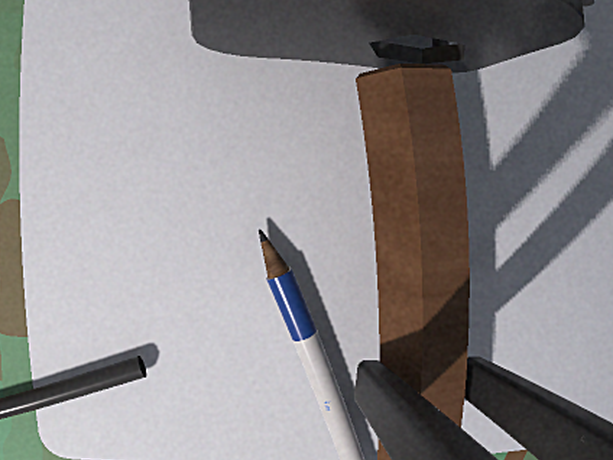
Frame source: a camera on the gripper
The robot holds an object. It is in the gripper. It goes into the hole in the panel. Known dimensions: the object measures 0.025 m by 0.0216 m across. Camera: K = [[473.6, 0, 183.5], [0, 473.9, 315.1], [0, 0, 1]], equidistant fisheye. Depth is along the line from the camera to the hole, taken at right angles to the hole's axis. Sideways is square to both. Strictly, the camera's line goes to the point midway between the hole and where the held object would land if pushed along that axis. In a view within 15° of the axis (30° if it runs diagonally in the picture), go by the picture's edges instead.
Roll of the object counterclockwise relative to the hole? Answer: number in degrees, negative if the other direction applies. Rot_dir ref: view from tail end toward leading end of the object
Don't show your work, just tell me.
-2
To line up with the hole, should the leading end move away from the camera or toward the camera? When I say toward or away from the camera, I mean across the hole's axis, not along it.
away
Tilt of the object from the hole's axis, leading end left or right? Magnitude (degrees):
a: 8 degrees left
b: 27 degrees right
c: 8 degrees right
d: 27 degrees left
a
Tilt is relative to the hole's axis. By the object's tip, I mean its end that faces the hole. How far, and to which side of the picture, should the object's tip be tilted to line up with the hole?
8° to the right
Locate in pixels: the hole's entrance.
[418, 50]
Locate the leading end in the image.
[403, 73]
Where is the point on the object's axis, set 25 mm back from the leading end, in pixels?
[418, 179]
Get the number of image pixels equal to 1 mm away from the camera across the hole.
1.2
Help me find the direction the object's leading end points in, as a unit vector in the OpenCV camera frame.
[-0.14, -0.96, -0.26]
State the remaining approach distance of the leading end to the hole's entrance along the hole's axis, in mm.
6.2 mm
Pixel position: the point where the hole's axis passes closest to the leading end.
[419, 75]
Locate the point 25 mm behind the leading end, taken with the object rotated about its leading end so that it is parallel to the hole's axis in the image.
[403, 179]
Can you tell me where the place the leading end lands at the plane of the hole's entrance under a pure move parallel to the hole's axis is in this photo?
[402, 47]
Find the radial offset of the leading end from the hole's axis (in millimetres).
4.2 mm
